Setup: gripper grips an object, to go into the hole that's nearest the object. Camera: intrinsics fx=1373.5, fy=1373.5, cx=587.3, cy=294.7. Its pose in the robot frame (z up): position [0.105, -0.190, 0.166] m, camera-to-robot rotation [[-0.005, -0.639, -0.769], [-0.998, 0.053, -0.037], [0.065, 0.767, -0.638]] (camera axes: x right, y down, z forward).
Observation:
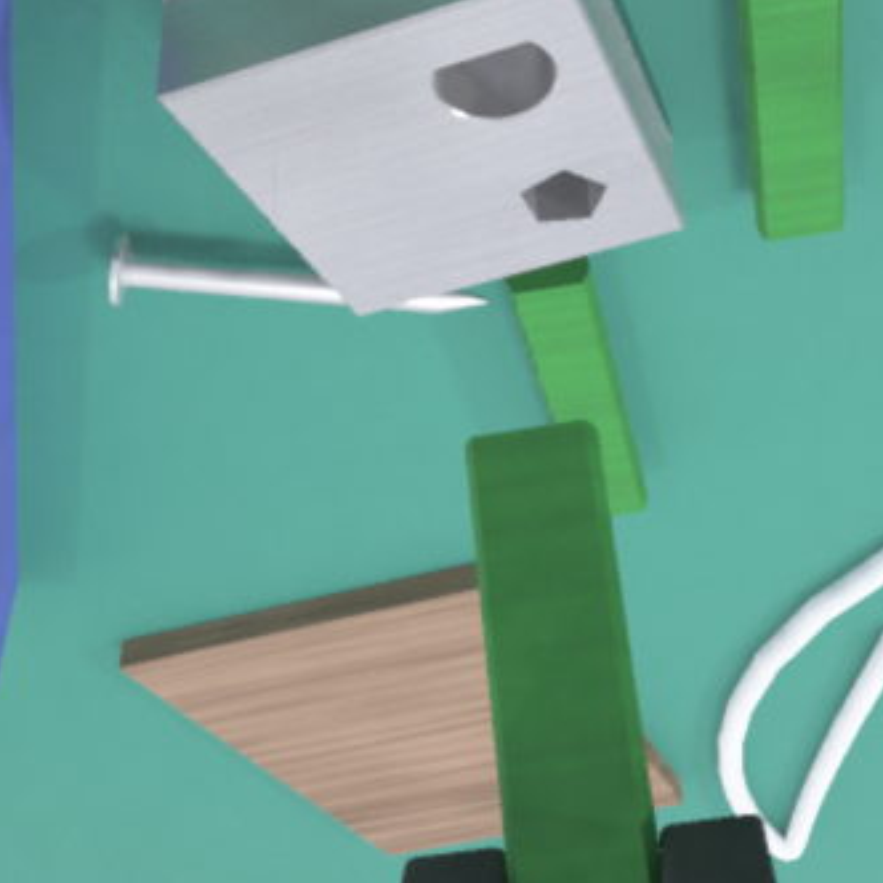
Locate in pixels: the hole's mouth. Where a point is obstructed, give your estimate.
(495, 80)
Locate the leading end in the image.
(531, 441)
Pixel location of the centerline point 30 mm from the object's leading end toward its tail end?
(570, 749)
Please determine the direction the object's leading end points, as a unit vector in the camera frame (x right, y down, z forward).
[-0.13, -0.89, 0.44]
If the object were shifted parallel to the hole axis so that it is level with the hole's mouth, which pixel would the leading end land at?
(499, 87)
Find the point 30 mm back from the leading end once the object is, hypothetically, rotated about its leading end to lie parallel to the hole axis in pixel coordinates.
(559, 742)
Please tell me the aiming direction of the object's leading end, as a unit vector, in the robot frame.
[0.23, 0.07, -0.97]
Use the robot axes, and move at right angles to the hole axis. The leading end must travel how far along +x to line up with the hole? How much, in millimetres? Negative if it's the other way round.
1
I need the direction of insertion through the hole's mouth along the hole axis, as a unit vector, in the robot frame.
[0.12, 0.04, -0.99]
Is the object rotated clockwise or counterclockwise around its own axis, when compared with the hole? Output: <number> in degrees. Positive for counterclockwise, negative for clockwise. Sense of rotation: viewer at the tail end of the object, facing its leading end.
-12
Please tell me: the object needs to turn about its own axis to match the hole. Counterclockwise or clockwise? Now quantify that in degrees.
counterclockwise, 12°
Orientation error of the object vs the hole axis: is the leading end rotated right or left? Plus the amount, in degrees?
left, 2°
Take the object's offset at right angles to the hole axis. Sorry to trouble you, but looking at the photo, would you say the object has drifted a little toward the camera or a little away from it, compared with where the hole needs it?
away
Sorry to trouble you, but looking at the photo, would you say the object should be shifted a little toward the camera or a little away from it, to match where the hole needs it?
toward
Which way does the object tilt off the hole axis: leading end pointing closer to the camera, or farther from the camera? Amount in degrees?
closer, 6°
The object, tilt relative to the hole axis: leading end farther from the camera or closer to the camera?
closer
